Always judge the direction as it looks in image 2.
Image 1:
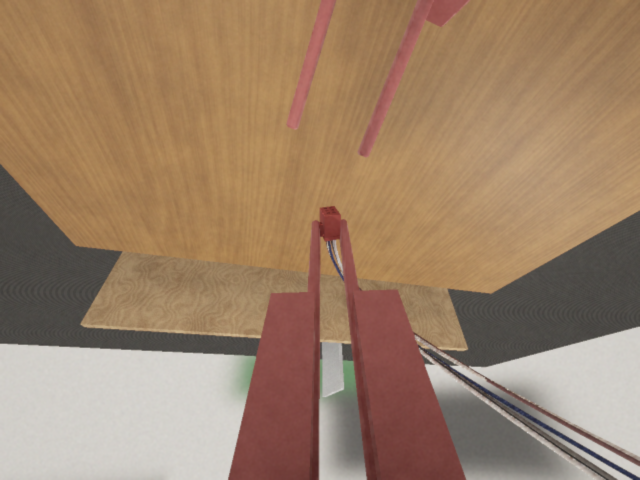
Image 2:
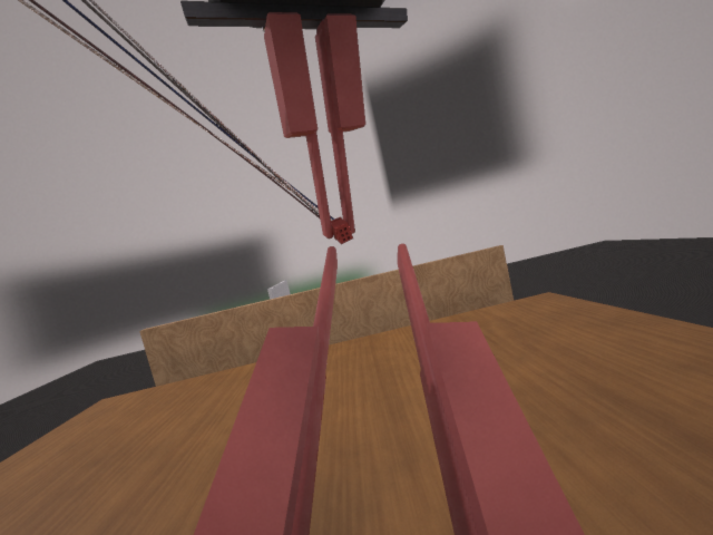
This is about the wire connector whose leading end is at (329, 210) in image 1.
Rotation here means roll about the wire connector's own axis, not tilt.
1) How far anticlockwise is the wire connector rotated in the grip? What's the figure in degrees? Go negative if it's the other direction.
14
